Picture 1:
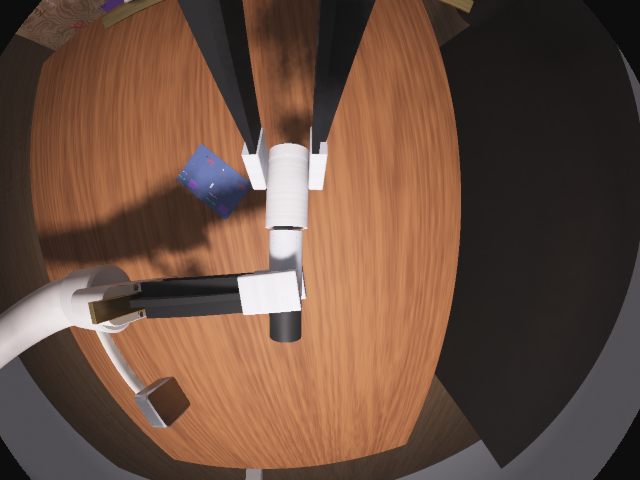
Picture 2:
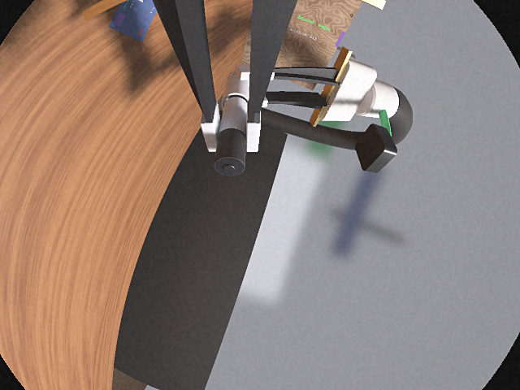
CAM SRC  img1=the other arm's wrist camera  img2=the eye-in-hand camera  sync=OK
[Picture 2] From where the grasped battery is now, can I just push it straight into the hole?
Yes. It's lined up and straight, so guide it straight in.
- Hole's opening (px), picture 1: (286, 227)
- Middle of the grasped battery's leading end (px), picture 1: (286, 230)
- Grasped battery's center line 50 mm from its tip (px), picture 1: (285, 308)
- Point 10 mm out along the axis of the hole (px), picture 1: (286, 243)
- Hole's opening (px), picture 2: (235, 105)
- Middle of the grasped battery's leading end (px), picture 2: (235, 106)
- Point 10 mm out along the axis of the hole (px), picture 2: (235, 111)
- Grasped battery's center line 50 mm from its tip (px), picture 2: (231, 145)
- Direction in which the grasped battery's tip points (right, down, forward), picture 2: [0.00, -0.90, 0.44]
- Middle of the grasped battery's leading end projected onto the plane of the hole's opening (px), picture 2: (236, 105)
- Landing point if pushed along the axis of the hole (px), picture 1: (286, 227)
